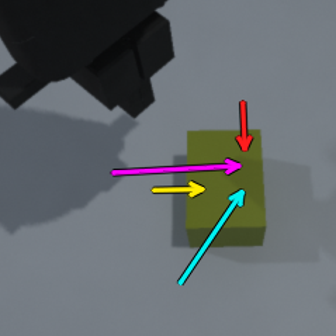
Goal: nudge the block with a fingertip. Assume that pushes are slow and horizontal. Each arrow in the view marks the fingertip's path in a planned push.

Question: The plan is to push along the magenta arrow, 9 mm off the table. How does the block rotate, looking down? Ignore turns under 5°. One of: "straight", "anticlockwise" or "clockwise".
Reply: clockwise

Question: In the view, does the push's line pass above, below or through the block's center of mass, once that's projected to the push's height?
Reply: Above it

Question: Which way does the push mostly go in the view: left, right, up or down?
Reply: right

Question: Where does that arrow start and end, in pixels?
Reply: From (113, 172) to (238, 165)
